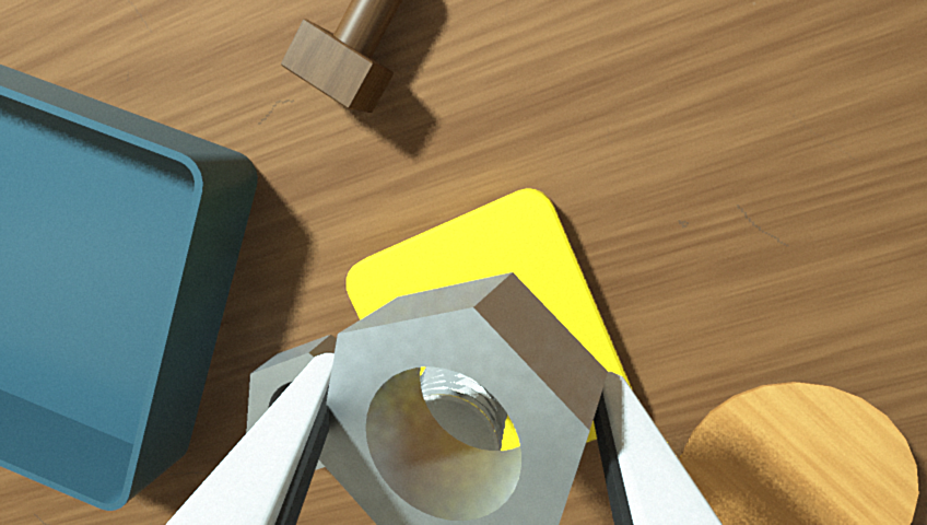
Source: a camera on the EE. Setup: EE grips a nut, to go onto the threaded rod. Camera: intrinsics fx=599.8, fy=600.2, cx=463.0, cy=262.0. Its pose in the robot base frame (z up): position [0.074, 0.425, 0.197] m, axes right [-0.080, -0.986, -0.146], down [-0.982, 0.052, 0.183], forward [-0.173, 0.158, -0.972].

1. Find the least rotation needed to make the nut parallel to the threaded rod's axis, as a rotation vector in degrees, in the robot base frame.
[12, 2, 0]
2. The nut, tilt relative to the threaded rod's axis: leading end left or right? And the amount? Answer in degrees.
10.1° right
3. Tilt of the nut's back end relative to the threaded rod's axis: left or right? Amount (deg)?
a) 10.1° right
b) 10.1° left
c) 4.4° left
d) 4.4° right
b
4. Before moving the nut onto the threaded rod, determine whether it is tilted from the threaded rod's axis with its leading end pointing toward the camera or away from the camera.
Toward
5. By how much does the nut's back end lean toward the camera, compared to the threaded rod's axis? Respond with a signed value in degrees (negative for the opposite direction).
-6.3
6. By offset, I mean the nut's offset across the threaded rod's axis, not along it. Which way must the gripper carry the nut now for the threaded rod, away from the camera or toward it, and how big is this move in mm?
Away from the camera, 21.8 mm.
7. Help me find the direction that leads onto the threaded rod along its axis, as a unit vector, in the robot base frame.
[0.00, 0.00, -1.00]
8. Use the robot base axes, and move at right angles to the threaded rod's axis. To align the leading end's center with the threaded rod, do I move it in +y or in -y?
+y
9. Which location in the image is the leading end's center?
[483, 387]
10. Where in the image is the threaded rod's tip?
[443, 448]
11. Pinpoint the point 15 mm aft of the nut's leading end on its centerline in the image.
[453, 427]
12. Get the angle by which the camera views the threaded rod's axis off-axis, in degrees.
29.6
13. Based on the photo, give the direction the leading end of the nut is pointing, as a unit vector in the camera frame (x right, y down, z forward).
[0.34, -0.22, 0.91]
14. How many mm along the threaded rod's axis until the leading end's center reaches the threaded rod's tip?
14.1 mm
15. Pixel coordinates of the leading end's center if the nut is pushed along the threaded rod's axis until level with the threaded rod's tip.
[491, 360]
